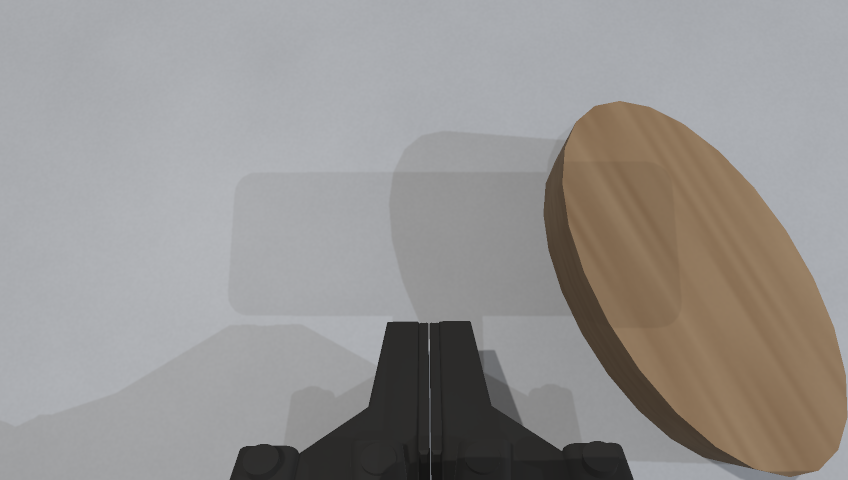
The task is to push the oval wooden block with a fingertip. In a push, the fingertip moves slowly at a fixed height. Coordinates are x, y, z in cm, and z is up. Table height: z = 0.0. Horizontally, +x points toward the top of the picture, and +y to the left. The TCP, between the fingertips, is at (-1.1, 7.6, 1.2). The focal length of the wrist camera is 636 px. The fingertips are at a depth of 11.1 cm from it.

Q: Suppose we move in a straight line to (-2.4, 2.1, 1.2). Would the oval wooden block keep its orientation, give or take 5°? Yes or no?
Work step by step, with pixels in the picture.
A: The push goes from (429, 360) to (753, 438).
In the picture, it goes mostly right.
The center of mass is at (677, 285). Projected to the push's height, it's at (682, 282).
The push's line passes below the center of mass.
Pushing right, below the center of mass, turns it counterclockwise.
Answer: No

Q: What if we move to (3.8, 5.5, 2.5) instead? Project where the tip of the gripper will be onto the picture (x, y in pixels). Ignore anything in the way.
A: (549, 71)

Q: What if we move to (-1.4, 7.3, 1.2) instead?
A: (447, 378)

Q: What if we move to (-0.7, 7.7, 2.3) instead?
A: (421, 334)
